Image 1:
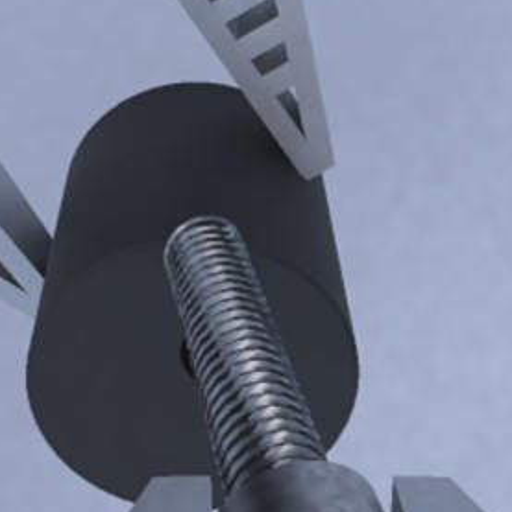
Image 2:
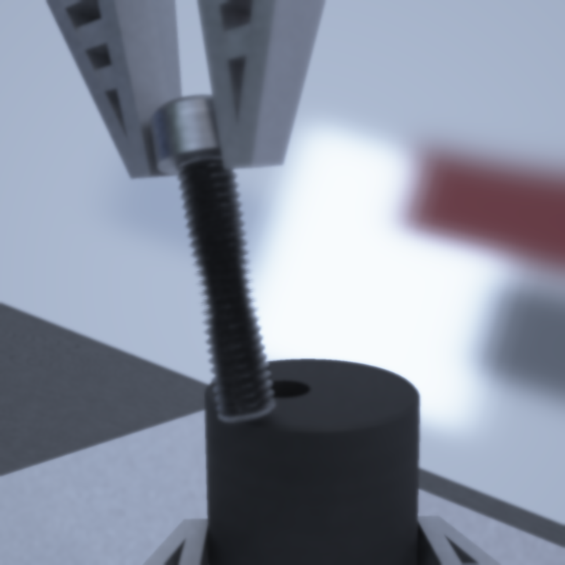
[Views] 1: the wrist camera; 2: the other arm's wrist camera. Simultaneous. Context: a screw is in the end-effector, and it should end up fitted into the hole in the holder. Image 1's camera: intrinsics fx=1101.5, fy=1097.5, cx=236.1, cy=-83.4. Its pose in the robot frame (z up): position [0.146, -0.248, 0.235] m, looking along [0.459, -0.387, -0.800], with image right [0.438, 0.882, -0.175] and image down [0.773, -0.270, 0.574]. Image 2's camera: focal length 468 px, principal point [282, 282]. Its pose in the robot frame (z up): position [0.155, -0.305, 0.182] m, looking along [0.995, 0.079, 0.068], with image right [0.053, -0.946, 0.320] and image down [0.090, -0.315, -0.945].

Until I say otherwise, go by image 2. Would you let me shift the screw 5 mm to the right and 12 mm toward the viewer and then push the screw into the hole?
No. That move goes the wrong way. Swing the screw's rear end 9° to the right and 6° toward the viewer, pivoting on its tip. Shift the screw 5 mm to the right and 12 mm away from the viewer. Then push it straight in.
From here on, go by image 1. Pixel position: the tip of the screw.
[203, 249]
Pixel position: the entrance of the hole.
[222, 353]
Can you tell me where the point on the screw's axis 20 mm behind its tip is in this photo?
[249, 394]
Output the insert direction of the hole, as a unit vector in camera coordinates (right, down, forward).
[-0.03, -0.30, 0.95]
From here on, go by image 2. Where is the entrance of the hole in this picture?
[283, 388]
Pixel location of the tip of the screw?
[247, 412]
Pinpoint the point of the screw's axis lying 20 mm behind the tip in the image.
[222, 263]
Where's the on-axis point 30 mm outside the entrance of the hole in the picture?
[281, 196]
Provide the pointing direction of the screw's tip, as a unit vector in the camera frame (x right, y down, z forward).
[0.17, 0.99, 0.01]
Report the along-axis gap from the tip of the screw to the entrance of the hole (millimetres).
1
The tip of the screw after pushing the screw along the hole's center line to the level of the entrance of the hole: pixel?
[247, 418]
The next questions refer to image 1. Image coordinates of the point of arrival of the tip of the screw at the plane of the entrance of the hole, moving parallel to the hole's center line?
[203, 244]
